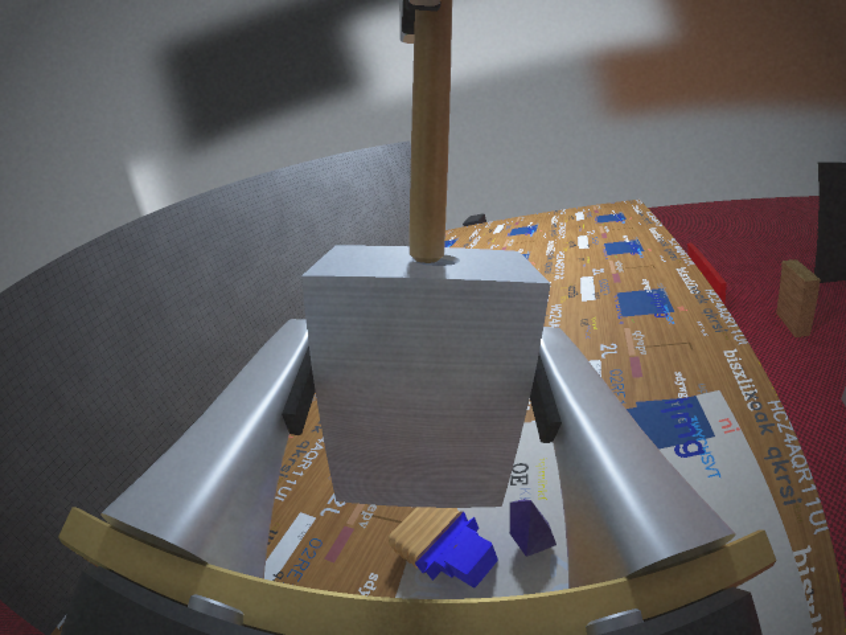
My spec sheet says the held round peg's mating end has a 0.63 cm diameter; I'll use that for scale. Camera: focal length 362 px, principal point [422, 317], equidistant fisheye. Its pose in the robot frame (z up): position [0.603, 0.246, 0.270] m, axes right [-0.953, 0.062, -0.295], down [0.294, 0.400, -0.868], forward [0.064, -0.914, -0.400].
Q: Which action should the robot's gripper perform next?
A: Move the held round peg 1.7 mm right and 1.3 mm away from the camera. Then guide it straight in.

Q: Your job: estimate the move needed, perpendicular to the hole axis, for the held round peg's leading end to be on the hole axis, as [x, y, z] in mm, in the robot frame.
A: [-1.7, -1.2, -0.6]

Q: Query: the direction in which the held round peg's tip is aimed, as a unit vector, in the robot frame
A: [0.32, 0.00, -0.95]

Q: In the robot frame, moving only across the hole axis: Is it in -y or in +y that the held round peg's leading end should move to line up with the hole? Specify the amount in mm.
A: -y, 1.2 mm

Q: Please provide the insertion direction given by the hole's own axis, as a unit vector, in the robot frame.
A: [0.32, 0.00, -0.95]

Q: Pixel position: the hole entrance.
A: [435, 259]

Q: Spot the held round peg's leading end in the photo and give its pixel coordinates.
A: [426, 260]

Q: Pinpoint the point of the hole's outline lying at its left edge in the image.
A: [415, 258]

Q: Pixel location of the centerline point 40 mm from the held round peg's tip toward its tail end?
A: [432, 37]

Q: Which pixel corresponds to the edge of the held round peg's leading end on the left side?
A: [415, 259]

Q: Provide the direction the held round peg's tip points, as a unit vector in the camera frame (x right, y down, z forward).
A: [-0.03, 0.92, 0.40]

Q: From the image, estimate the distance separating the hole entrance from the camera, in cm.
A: 6.6 cm

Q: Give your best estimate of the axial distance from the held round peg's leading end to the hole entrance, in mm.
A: 0.2 mm

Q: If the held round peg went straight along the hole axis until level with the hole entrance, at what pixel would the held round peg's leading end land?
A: [426, 260]

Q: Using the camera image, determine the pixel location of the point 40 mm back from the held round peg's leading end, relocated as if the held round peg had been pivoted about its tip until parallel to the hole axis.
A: [432, 37]

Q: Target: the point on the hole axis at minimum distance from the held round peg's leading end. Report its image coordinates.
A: [435, 258]
